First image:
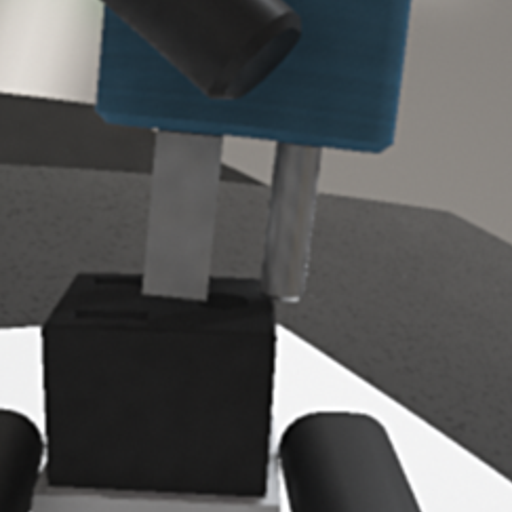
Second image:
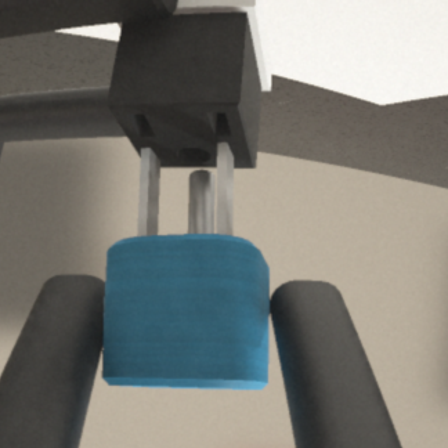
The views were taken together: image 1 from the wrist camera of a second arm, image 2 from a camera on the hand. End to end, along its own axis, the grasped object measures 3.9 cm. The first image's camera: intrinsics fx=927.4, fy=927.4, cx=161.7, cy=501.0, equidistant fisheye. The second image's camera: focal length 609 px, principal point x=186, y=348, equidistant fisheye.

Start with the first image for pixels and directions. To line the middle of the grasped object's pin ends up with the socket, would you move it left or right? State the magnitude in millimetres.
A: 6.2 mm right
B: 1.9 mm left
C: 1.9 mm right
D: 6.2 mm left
D

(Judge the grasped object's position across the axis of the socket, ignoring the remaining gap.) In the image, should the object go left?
Yes

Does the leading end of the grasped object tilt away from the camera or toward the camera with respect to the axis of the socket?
toward

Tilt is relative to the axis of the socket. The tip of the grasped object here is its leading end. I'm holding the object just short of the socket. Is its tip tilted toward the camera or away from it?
Toward the camera.

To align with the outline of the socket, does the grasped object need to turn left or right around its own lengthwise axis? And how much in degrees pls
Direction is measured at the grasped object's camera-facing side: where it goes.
2° left

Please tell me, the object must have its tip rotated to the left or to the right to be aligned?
To the right.

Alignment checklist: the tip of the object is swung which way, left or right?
left

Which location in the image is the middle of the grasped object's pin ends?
x=225, y=290

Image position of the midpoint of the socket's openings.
x=166, y=298

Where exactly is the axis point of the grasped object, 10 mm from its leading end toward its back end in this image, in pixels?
x=235, y=197

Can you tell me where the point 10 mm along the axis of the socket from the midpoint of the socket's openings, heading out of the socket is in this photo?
x=167, y=206

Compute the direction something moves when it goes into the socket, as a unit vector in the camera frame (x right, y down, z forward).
[-0.01, 0.88, 0.48]

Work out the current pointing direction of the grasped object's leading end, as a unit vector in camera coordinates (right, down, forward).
[-0.09, 0.90, 0.43]

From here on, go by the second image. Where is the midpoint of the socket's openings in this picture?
x=186, y=139

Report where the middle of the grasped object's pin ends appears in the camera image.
x=194, y=161

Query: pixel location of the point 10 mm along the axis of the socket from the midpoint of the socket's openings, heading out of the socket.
x=180, y=194

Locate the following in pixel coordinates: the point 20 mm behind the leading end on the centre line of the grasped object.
x=192, y=273

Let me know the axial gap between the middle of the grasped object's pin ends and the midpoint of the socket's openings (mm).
1.1

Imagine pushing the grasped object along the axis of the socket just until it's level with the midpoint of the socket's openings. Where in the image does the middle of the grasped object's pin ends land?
x=195, y=156

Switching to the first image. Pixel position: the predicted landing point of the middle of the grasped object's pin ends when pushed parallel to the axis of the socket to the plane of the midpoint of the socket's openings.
x=224, y=300
